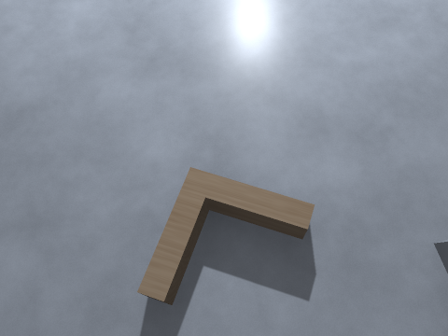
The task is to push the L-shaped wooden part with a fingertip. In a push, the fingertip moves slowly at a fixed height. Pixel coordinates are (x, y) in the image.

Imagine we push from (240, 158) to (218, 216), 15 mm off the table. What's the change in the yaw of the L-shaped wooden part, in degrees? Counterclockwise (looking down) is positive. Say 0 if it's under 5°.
0
